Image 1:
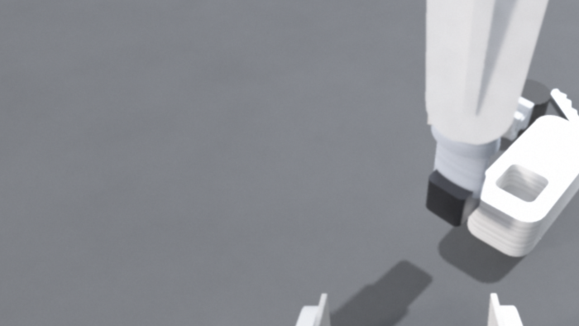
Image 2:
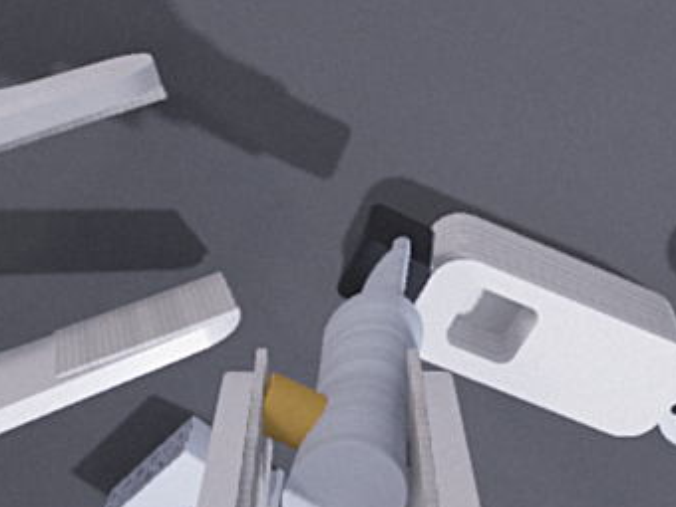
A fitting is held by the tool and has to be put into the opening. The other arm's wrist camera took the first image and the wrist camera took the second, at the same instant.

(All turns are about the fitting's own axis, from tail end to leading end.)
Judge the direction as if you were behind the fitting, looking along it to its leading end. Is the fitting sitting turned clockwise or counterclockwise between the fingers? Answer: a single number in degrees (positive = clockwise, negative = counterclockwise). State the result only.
25
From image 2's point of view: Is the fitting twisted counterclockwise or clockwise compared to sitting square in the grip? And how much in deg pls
Clockwise, 25 degrees
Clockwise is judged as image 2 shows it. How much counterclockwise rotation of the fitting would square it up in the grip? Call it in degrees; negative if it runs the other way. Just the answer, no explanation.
25
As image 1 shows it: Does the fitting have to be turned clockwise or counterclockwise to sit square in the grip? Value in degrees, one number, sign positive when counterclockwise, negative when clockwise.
25
